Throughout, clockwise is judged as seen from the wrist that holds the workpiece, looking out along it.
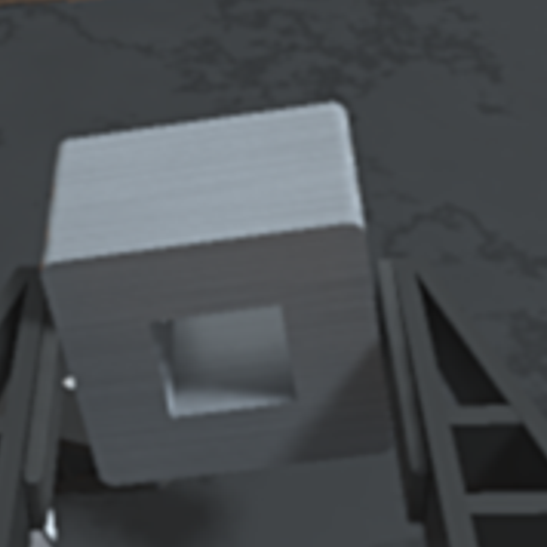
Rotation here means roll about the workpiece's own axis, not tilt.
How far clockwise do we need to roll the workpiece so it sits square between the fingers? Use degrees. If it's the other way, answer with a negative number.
+8
